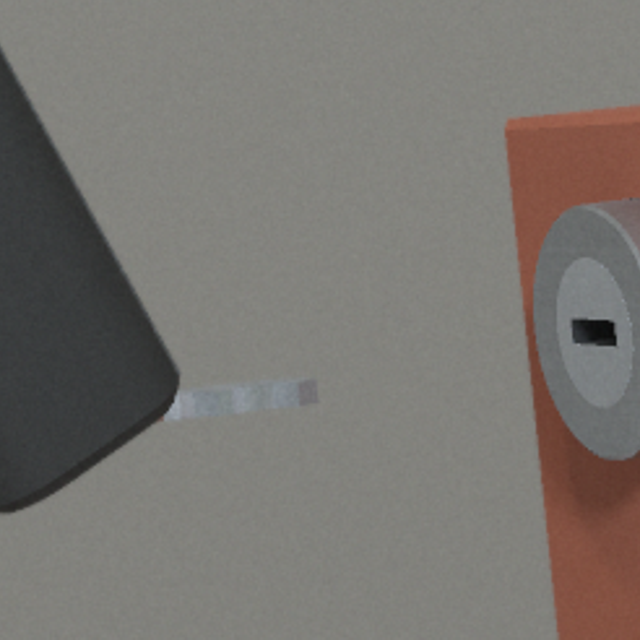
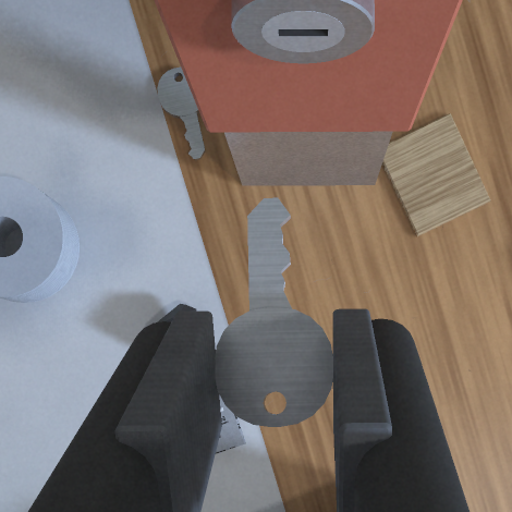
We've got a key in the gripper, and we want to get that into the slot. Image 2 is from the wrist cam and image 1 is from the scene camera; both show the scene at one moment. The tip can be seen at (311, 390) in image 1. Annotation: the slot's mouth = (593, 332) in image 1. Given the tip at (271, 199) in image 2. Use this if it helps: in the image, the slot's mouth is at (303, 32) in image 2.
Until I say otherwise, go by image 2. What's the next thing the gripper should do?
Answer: Move the key 6 mm right and 2 mm to the near side. Then slide it straight in.
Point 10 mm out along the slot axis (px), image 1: (503, 345)
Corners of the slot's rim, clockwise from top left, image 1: (570, 318), (614, 320), (617, 346), (573, 343)
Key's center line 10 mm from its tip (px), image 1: (215, 401)
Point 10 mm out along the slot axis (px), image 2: (303, 91)
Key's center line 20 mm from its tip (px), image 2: (273, 313)
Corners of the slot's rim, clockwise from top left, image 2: (278, 29), (328, 28), (327, 36), (278, 36)
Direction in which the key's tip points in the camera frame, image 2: [-0.02, -1.00, -0.01]
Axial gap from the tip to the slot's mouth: 28 mm
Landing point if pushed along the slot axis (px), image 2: (269, 38)
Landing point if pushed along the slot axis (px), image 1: (566, 352)
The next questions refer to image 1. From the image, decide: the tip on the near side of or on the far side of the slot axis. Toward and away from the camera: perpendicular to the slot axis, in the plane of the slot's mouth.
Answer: Far side
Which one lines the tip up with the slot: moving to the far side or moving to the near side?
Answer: Near side
